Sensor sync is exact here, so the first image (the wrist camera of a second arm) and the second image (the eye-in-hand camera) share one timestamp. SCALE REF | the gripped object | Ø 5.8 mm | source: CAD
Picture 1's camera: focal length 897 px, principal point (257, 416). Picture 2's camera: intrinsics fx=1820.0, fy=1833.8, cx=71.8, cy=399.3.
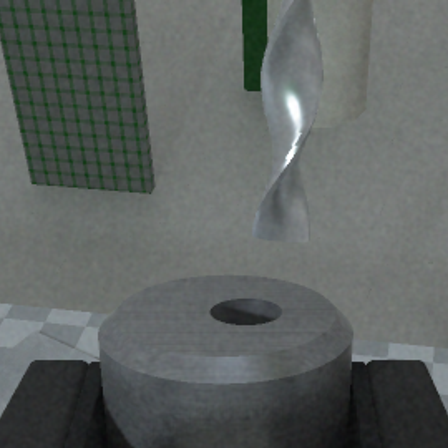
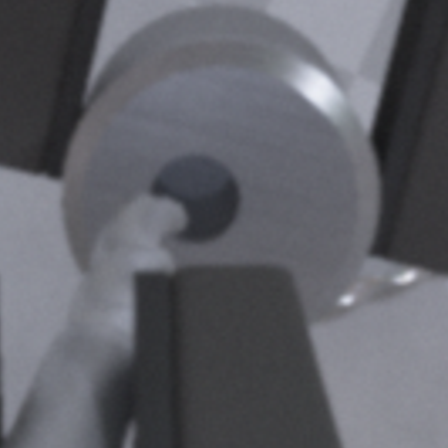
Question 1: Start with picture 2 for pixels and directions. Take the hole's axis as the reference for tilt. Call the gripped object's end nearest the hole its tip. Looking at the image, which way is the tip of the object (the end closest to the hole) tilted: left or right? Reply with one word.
right
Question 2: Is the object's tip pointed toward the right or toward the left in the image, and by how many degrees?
Toward the right, 3°
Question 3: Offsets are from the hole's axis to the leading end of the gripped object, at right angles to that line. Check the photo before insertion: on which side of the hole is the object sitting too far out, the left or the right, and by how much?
The left, 3.5 mm
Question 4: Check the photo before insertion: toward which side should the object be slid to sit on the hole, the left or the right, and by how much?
The right, 3.5 mm
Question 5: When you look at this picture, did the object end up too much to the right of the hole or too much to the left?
left
